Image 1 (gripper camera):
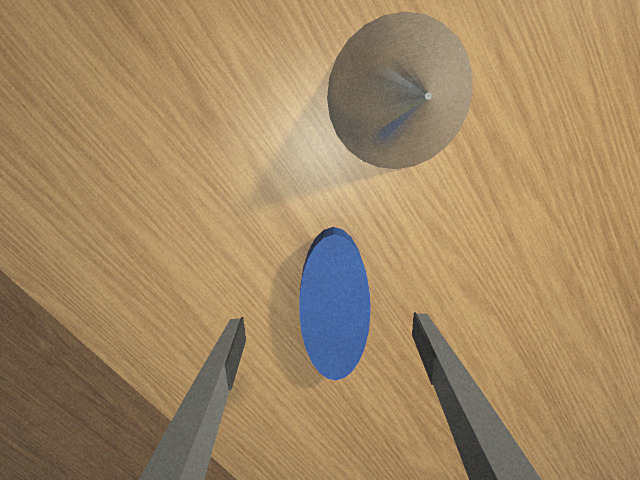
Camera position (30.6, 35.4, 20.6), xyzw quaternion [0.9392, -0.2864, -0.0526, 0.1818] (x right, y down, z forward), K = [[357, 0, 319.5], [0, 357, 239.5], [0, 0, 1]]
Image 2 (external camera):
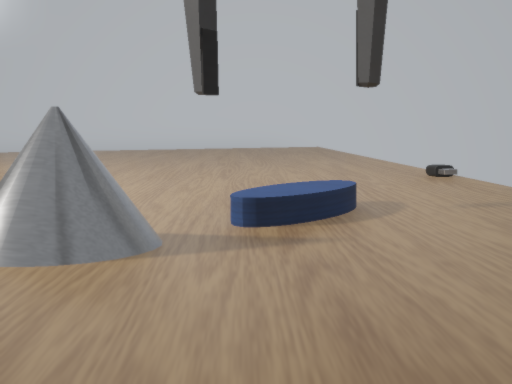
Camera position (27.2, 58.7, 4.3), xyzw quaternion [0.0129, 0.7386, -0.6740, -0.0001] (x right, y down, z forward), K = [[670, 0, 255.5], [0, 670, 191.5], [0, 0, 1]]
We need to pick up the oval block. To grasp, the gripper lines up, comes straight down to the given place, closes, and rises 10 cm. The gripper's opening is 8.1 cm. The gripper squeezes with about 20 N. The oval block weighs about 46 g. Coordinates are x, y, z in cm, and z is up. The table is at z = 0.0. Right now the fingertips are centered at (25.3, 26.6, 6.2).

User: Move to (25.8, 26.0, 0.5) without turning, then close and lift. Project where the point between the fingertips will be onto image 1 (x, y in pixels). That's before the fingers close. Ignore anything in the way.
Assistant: (337, 276)

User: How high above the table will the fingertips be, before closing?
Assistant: 0.5 cm

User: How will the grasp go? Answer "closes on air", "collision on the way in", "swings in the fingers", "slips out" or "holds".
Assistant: holds

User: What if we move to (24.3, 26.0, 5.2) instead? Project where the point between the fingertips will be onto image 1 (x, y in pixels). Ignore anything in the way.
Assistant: (319, 333)

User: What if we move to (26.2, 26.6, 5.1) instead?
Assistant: (341, 305)

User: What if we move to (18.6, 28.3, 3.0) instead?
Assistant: (216, 328)

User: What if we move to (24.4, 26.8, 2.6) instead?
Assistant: (311, 294)

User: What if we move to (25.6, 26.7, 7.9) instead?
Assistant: (333, 345)

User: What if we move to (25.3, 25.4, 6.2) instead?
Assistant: (341, 343)
